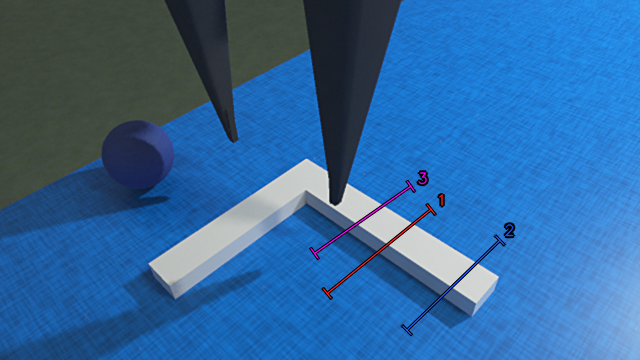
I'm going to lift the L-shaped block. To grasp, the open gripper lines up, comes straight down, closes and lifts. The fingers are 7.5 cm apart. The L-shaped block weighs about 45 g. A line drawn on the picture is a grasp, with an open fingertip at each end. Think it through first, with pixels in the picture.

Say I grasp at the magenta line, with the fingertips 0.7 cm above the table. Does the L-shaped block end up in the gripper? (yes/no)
Open fingertips: (314, 253) and (410, 186)
Way in: clear.
The fingers overlap it by 0.4 cm from their tips.
Width at the pads: 1.9 cm
Once gripped, the pads press on it about 5° from head-on.
Weight: about 45 g
Center of mass: (318, 228), 2.9 cm horizontally from the middle of where it's gripped
The pads can hold that.
Answer: yes
